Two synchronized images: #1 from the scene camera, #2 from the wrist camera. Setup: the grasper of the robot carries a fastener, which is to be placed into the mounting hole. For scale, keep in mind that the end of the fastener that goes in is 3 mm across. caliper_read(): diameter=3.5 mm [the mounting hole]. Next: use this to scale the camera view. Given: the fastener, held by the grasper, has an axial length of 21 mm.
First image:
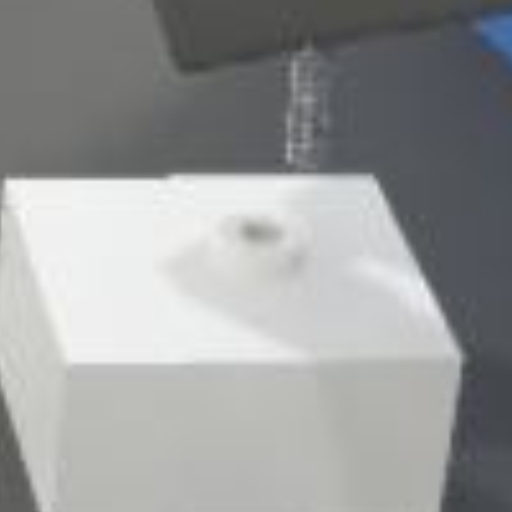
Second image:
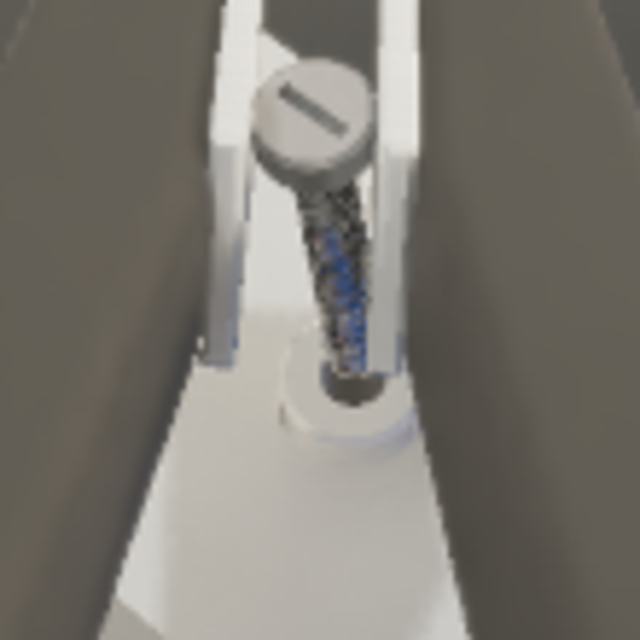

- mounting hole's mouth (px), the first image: (260, 232)
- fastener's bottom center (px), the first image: (305, 157)
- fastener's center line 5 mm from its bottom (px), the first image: (309, 104)
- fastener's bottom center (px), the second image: (356, 352)
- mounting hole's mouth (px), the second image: (353, 375)
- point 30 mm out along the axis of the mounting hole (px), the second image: (360, 41)
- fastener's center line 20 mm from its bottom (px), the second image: (315, 127)
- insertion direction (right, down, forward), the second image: [-0.06, 0.68, 0.73]
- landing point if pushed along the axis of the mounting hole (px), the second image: (354, 435)
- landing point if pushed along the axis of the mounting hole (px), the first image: (294, 248)

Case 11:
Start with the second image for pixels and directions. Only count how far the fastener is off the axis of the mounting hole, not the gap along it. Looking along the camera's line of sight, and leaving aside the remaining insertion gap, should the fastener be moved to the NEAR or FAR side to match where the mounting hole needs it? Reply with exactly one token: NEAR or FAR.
FAR

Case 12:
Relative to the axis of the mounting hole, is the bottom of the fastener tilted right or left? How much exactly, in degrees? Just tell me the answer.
right, 6 degrees

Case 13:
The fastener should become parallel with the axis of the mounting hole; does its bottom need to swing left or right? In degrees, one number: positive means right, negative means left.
-6
